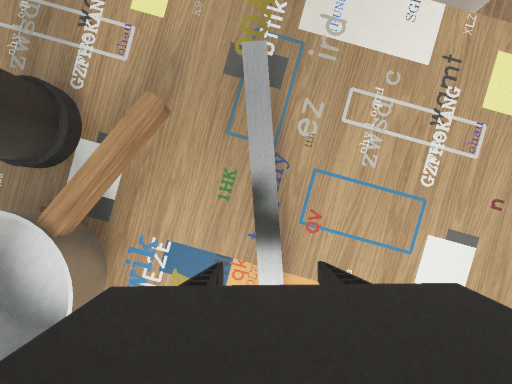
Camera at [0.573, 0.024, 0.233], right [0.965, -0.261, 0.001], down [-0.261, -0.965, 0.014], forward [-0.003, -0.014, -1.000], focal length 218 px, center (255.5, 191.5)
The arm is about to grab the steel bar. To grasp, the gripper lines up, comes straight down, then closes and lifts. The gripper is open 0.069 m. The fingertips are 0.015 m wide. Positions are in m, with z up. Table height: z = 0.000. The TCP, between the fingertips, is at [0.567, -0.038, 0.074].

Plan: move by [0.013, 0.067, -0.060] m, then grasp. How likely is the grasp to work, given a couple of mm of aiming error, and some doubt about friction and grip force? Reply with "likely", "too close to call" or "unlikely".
likely

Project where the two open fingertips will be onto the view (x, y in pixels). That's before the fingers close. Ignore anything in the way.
[227, 182] and [295, 181]

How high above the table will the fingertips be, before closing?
0.014 m

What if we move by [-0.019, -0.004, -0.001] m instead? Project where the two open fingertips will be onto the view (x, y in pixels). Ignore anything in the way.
[200, 283] and [294, 282]

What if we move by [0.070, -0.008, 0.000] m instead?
[318, 258] and [413, 257]

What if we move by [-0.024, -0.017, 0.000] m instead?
[198, 303] and [292, 302]

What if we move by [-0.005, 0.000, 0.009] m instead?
[214, 279] and [313, 278]

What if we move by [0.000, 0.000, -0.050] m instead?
[231, 252] and [302, 251]

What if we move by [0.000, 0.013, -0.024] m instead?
[223, 246] and [305, 246]

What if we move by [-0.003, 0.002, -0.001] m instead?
[218, 270] and [311, 269]

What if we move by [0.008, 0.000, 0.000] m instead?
[233, 269] and [327, 268]
